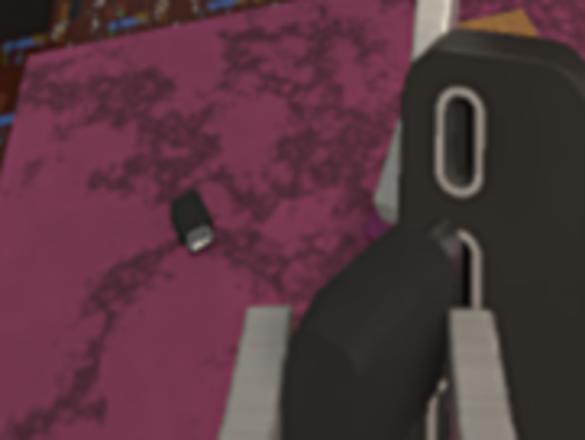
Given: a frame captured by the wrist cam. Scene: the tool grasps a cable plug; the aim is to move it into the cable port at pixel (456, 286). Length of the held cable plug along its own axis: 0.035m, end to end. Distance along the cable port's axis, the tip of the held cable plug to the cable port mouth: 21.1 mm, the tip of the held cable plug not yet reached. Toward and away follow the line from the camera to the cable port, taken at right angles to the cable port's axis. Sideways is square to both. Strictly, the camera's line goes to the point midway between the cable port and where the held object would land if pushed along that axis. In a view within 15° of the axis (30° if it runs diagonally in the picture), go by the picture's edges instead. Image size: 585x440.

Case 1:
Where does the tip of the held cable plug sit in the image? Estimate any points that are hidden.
(441, 275)
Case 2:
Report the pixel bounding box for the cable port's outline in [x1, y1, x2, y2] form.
[438, 236, 474, 337]
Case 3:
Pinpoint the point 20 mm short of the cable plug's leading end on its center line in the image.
(377, 346)
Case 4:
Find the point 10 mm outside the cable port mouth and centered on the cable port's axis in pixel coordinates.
(442, 319)
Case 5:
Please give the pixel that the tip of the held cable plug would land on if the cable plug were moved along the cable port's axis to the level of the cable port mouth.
(469, 212)
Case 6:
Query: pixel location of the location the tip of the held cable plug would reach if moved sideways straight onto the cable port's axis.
(425, 361)
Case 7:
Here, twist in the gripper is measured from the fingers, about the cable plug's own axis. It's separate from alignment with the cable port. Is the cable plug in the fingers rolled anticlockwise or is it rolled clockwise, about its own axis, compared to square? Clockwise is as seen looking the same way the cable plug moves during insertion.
Clockwise
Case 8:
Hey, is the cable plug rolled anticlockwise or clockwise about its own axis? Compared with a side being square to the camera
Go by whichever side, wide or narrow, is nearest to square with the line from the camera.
Anticlockwise
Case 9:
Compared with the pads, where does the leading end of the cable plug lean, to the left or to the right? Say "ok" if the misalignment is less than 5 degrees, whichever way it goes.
Right
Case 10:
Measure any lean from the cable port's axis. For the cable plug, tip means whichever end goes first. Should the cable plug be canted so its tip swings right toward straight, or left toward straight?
Left
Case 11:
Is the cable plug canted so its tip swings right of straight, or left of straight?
Right
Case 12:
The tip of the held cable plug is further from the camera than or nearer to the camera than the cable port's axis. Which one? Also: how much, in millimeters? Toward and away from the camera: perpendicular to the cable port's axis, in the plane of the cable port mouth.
Nearer, 11.6 mm
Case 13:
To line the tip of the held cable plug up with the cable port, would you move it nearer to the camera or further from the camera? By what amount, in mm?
Further, 11.6 mm
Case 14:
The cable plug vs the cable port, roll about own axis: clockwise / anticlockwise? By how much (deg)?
Clockwise, 6 degrees
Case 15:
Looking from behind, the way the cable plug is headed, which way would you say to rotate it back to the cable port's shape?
Counterclockwise.
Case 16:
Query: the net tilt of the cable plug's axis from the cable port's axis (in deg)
11 degrees
